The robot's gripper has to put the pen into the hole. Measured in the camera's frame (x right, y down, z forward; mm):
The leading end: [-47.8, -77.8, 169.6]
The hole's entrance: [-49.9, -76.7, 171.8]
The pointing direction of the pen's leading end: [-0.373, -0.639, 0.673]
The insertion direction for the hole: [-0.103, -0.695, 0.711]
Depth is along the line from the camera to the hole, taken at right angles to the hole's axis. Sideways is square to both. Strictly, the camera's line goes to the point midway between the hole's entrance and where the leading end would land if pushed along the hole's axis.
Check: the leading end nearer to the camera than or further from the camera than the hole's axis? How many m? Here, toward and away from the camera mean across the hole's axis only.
nearer, 0.0030 m
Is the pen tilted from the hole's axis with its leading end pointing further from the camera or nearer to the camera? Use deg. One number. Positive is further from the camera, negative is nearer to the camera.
8
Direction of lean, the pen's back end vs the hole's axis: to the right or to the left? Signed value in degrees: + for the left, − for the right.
-14
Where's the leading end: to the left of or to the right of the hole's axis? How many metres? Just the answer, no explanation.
right, 0.0008 m
